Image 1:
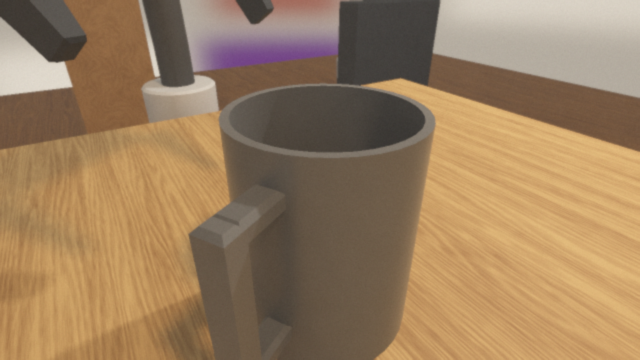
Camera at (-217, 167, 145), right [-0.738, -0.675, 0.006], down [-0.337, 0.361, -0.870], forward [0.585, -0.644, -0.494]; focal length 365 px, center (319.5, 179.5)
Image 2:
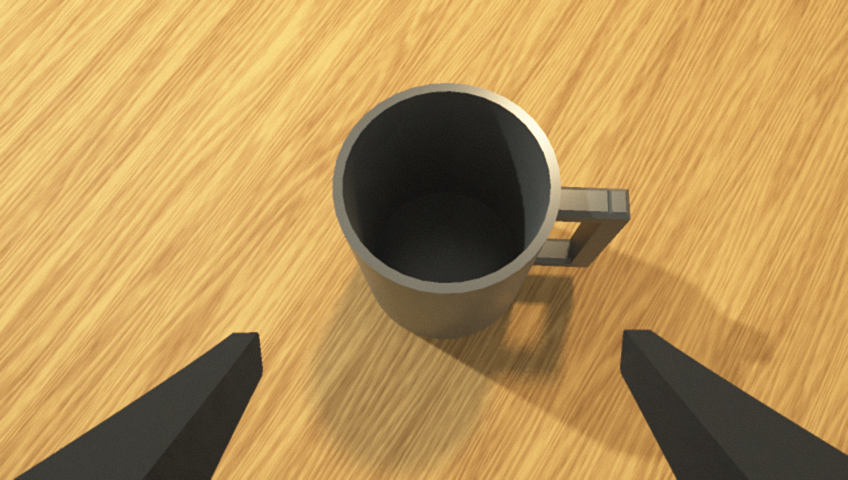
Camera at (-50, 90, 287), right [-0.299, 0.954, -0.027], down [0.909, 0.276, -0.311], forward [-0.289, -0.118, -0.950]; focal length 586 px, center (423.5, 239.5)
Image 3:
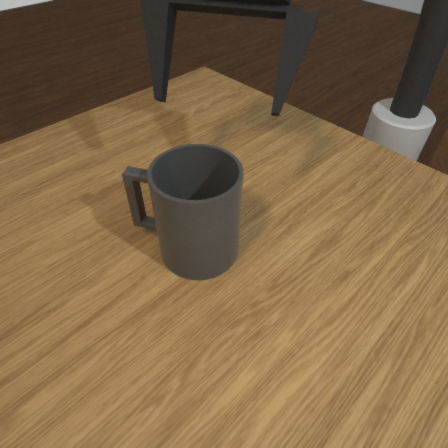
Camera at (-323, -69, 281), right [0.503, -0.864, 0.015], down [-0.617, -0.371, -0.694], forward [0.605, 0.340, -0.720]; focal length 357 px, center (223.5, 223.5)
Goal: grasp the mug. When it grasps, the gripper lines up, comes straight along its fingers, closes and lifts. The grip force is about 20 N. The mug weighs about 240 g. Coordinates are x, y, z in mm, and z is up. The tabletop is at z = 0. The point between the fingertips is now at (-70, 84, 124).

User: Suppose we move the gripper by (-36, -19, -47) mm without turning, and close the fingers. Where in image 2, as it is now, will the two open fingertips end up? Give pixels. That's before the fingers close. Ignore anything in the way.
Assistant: (288, 260) and (554, 257)

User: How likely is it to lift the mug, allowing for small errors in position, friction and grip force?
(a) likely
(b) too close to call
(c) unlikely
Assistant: b

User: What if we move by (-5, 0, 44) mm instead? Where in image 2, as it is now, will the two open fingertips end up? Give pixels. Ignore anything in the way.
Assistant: (209, 299) and (690, 295)

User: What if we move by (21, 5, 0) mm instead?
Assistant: (246, 434) and (622, 432)
